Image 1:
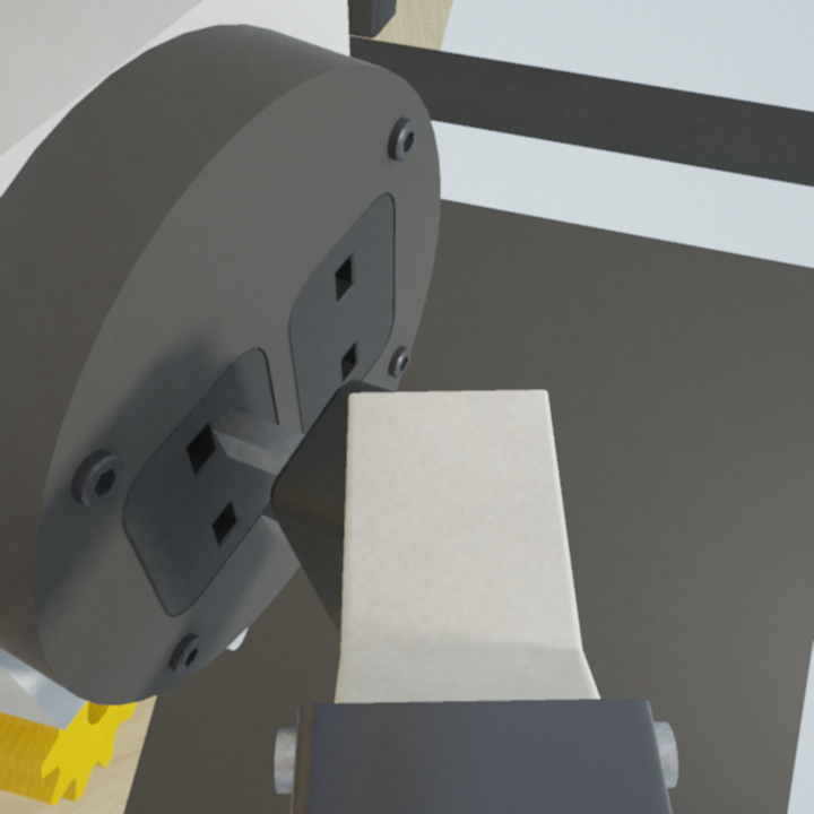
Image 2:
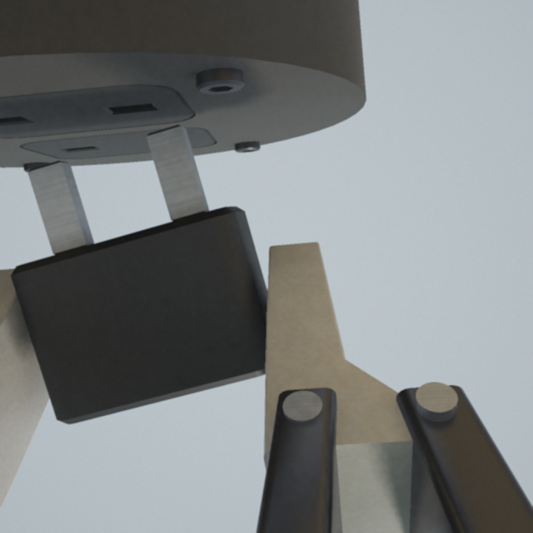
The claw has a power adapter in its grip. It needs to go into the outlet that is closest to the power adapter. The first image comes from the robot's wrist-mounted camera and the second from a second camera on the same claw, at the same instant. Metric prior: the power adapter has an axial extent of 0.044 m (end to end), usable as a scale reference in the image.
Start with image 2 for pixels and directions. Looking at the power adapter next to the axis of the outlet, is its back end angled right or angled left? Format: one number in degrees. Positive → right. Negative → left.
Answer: 10
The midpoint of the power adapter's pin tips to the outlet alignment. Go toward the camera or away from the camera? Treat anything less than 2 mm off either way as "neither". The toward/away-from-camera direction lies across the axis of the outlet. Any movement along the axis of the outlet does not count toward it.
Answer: neither
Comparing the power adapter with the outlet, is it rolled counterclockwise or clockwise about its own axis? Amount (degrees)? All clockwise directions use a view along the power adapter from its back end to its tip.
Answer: 3 degrees counterclockwise
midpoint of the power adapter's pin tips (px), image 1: (250,475)
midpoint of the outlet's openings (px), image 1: (215,488)
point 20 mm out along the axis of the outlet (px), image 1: (326,547)
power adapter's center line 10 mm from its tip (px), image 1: (306,497)
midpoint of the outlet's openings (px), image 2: (67,115)
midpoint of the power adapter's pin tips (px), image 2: (106,147)
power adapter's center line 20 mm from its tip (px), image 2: (139,257)
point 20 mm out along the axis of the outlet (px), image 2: (81,232)
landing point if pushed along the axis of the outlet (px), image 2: (102,114)
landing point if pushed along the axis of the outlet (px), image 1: (218,458)
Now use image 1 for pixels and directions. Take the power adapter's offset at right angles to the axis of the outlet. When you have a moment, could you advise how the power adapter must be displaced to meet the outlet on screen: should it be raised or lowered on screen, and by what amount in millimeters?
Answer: Lowered, 4 mm
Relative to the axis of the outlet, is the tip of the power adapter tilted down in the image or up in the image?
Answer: down
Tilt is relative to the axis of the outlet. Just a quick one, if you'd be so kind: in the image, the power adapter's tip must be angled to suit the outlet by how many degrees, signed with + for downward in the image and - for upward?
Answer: -5°
